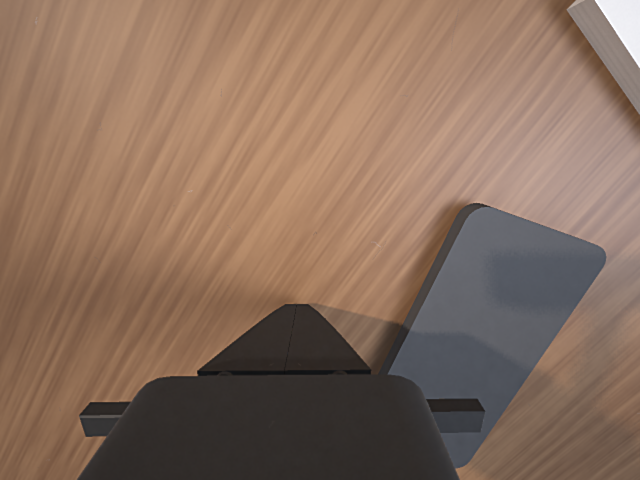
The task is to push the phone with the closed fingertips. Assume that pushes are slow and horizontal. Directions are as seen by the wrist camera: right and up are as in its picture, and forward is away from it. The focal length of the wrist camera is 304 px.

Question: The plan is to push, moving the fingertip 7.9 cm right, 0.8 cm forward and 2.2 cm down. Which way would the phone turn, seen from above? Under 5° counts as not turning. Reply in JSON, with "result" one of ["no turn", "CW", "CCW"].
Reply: {"result": "no turn"}

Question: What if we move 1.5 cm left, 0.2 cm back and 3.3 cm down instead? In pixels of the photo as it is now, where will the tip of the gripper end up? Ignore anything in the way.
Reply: (267, 375)
